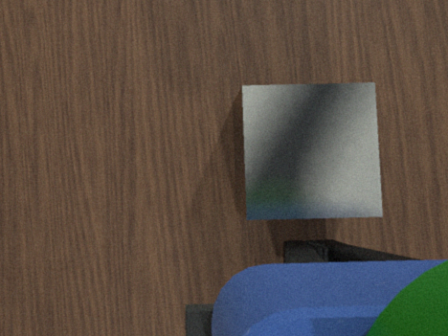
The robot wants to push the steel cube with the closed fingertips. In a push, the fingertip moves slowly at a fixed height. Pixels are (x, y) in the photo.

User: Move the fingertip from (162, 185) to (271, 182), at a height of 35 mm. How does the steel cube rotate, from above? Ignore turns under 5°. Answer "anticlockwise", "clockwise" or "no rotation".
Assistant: anticlockwise
